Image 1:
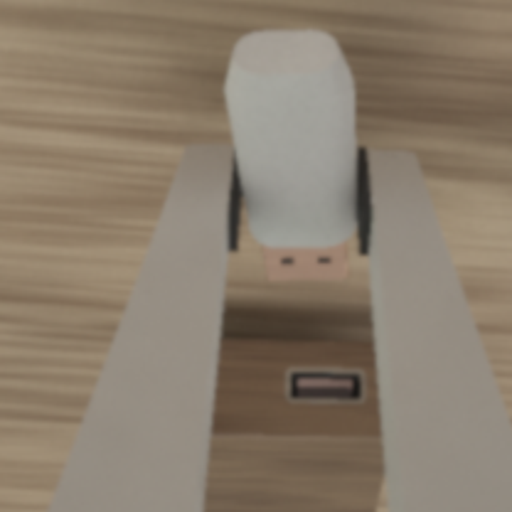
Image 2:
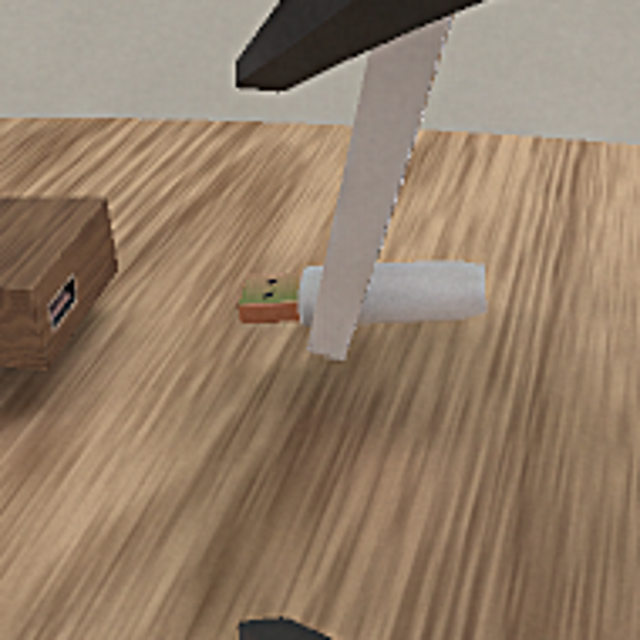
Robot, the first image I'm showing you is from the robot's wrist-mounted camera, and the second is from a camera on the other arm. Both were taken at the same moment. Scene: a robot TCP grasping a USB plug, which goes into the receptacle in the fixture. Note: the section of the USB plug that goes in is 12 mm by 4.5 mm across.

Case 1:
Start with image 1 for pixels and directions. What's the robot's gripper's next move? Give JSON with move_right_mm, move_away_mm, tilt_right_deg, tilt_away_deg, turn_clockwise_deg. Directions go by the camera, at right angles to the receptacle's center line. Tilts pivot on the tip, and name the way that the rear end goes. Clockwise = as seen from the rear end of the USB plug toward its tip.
{"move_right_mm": 4.8, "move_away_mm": 0.4, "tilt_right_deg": 5, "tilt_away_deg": 4, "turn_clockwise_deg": 0}

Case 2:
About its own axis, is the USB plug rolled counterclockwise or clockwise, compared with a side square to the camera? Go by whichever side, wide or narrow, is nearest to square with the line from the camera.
clockwise
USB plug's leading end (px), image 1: (307, 267)
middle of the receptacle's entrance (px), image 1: (325, 385)
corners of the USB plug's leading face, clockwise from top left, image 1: (268, 254), (347, 253), (348, 279), (267, 281)
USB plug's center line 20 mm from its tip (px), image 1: (300, 190)
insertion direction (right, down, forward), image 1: [-0.06, 0.68, 0.73]
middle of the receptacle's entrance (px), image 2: (63, 302)
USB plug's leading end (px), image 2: (244, 299)
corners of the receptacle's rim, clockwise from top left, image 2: (72, 276), (76, 297), (53, 329), (48, 307)
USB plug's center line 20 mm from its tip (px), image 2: (344, 294)
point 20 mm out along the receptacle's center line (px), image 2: (153, 307)
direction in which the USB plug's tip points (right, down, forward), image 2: [-0.99, 0.03, 0.16]
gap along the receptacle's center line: 37 mm
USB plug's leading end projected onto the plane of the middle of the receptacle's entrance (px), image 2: (71, 291)
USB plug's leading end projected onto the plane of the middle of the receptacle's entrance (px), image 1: (298, 385)

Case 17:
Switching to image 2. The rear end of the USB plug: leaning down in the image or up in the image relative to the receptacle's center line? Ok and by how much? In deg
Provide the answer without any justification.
up, 6°
